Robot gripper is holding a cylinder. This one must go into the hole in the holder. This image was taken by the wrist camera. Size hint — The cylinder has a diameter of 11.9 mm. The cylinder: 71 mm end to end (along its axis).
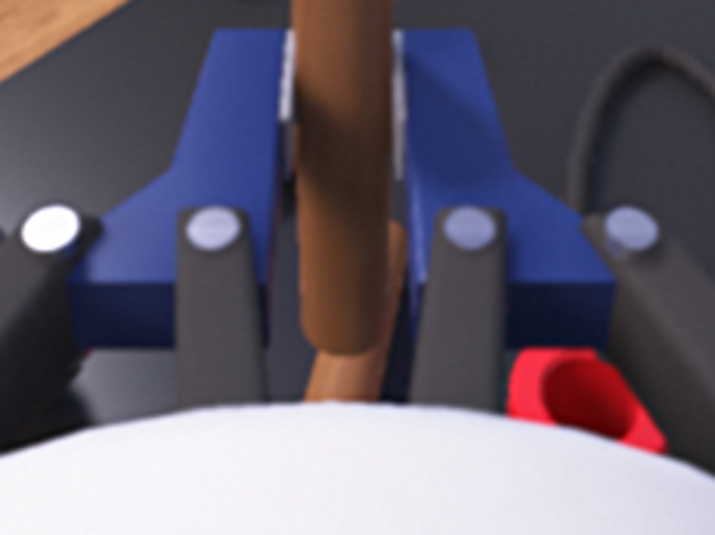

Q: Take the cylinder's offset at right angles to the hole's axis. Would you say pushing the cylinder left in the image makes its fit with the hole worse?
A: Yes
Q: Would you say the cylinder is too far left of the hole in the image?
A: Yes
